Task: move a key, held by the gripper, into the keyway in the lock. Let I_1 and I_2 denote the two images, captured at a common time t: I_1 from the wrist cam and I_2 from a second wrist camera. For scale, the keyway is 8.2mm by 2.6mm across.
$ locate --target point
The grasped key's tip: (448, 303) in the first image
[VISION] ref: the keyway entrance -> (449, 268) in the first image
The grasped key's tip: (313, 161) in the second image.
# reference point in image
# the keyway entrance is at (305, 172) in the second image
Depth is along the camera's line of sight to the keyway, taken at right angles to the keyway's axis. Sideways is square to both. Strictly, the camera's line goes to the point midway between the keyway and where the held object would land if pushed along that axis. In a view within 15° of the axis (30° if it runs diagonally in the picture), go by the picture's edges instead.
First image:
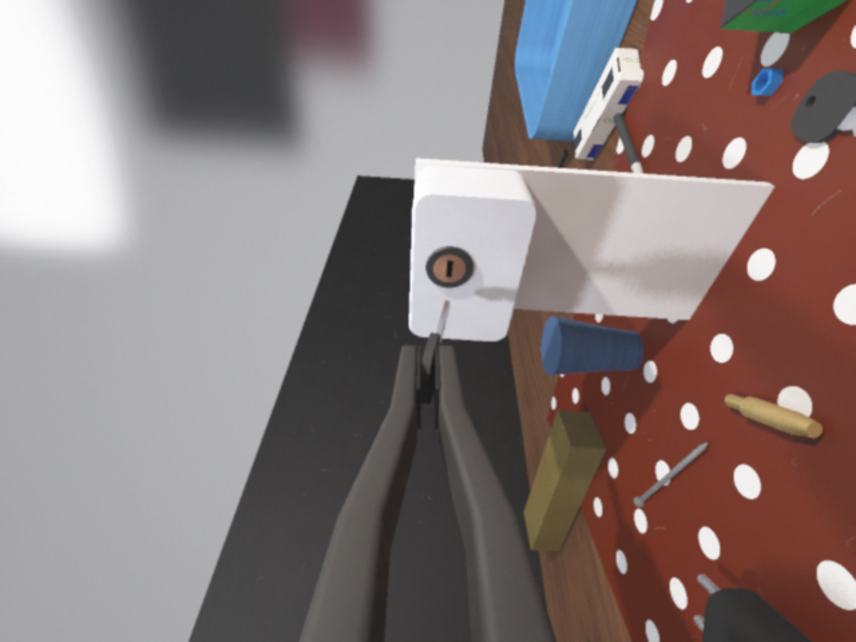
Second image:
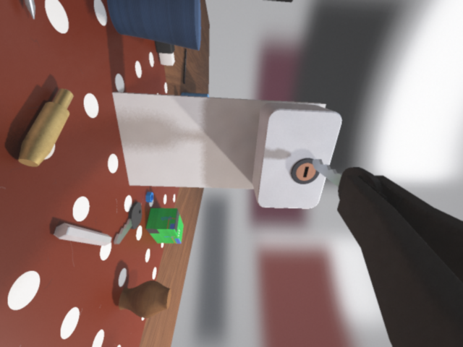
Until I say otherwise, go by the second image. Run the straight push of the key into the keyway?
Not yet. Swing the key's back end 6° to the left and 7° nearer to the camera, pivoting on its tip. Roll it 3° clockwise, as seen from its back end. Shift the key 8.4 mm to the left and 8.1 mm further from the camera. Then push it straight in.
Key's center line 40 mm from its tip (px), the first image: (429, 372)
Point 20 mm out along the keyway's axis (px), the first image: (450, 297)
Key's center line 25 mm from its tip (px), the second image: (339, 179)
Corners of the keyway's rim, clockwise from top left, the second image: (305, 166), (309, 166), (306, 177), (302, 177)
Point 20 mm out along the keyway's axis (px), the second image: (317, 186)
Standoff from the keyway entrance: 8.3 mm
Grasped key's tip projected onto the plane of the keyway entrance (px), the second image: (309, 156)
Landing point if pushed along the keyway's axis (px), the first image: (447, 291)

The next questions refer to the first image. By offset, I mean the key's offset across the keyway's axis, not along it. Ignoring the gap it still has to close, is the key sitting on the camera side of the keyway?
No
